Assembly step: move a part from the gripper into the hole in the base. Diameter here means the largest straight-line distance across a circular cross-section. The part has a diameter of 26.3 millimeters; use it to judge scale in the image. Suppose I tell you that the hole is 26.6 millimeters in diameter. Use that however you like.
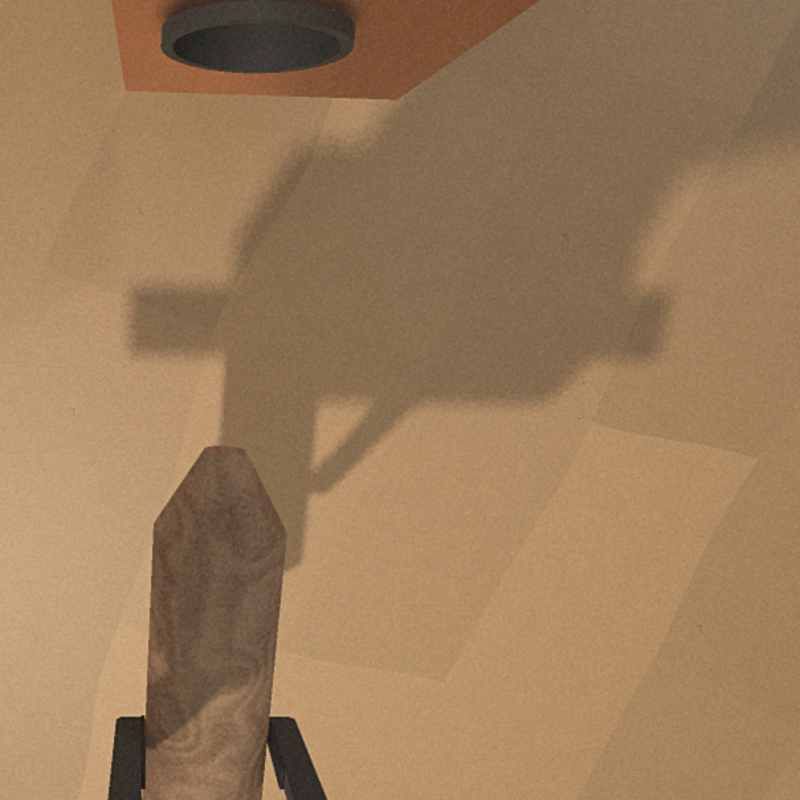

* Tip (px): [225, 450]
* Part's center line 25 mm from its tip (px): [216, 571]
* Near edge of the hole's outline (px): [257, 23]
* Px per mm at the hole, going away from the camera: 1.8
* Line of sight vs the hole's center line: 76 degrees
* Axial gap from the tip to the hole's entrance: 66.8 mm
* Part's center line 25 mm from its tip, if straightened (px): [216, 571]
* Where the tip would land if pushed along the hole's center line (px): [251, 59]
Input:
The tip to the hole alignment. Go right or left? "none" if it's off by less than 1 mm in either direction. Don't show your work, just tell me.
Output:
none
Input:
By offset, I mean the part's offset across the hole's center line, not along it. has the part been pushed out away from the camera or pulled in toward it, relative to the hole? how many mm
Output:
pushed out away from the camera, 5.9 mm
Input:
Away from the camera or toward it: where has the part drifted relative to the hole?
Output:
Away from it
